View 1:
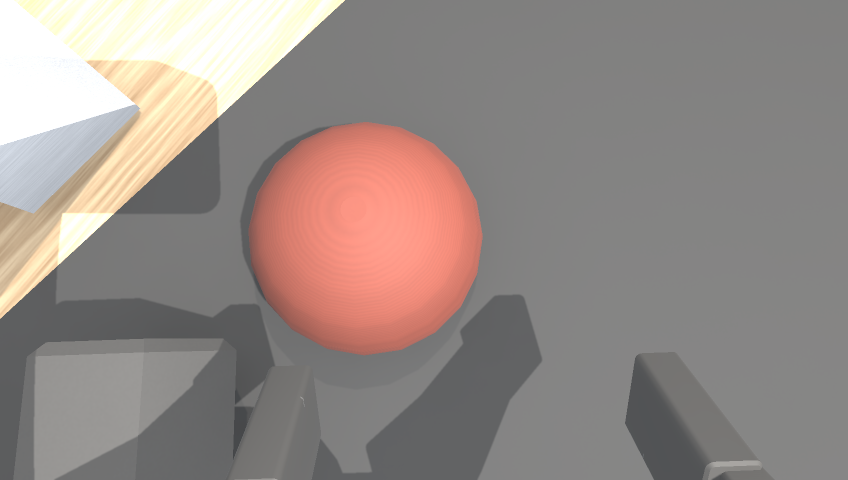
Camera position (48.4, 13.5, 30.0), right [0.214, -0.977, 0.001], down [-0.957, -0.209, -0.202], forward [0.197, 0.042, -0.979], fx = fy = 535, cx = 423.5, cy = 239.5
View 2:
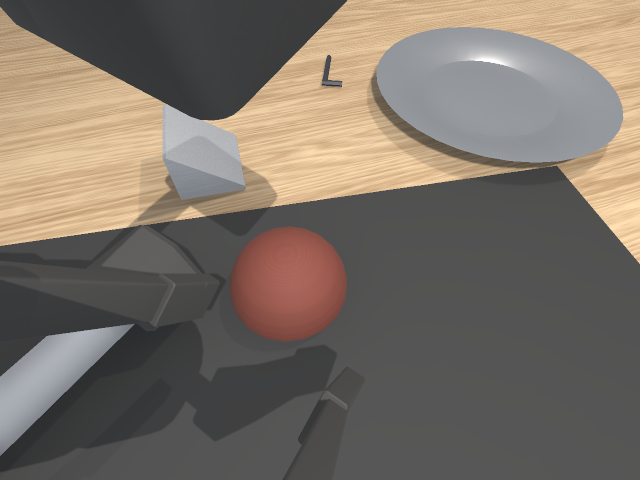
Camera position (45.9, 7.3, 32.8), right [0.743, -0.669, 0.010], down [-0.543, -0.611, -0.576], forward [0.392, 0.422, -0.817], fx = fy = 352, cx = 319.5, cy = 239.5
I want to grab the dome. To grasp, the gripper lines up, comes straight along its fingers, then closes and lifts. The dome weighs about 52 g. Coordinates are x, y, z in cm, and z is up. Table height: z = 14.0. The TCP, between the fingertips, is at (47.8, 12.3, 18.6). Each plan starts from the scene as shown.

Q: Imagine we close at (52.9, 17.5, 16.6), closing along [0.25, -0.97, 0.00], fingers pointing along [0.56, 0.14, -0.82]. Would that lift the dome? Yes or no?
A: No

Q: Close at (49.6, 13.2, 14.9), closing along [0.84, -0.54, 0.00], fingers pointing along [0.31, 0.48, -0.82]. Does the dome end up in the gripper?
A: No

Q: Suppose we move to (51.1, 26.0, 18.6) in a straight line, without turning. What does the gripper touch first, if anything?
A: The dumbbell

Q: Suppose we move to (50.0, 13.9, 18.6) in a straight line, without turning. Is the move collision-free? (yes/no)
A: yes

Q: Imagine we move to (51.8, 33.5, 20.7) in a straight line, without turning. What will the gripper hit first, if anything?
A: Nothing

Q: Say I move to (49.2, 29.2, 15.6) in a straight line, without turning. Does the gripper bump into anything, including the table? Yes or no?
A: Yes
